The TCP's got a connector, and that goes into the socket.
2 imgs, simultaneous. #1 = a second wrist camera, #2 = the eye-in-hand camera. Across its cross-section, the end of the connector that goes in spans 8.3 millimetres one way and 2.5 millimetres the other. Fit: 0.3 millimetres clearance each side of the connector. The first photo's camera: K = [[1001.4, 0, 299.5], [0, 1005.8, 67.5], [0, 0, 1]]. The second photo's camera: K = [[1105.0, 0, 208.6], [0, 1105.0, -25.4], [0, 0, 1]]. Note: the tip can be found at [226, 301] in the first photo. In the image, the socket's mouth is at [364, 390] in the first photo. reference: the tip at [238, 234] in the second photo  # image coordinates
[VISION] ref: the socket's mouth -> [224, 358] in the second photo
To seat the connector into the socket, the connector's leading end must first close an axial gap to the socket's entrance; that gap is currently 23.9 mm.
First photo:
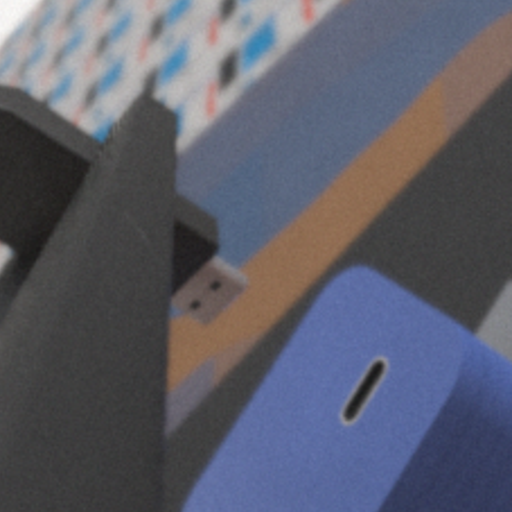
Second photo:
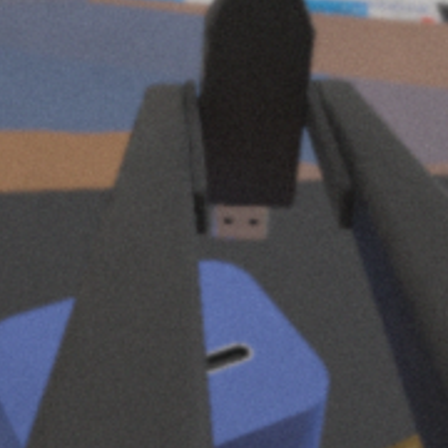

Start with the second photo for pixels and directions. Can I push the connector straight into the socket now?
Not yet. Roll the connector 26 degrees counterclockwise, as seen from its tail end. Then push it straight in.
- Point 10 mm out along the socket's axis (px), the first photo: [308, 355]
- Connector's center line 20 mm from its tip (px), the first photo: [90, 216]
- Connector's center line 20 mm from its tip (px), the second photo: [250, 118]
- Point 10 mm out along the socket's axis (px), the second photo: [229, 307]
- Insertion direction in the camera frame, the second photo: [-0.08, 0.91, 0.42]
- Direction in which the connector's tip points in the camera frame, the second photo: [-0.07, 0.91, 0.42]
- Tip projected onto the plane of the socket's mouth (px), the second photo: [225, 358]
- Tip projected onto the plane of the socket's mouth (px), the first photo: [365, 390]
